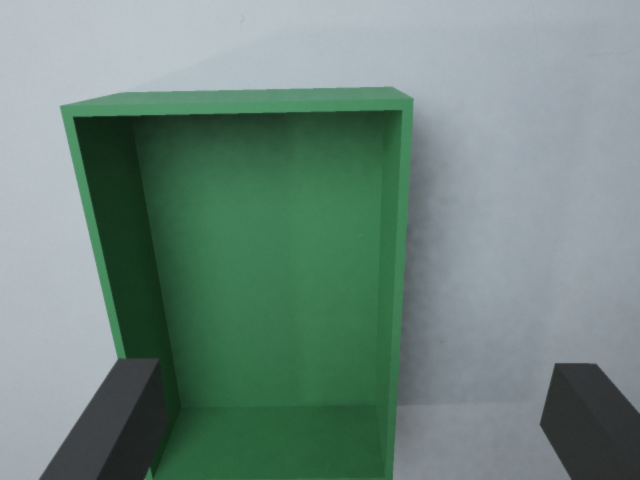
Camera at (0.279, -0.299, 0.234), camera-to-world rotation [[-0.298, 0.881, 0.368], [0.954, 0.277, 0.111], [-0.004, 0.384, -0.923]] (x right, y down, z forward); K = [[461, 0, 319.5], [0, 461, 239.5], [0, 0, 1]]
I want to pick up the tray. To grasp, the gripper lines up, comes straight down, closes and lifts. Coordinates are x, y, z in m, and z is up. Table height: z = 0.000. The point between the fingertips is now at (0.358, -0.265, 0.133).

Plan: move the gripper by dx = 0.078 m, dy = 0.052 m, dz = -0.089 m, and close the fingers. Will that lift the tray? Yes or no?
Yes
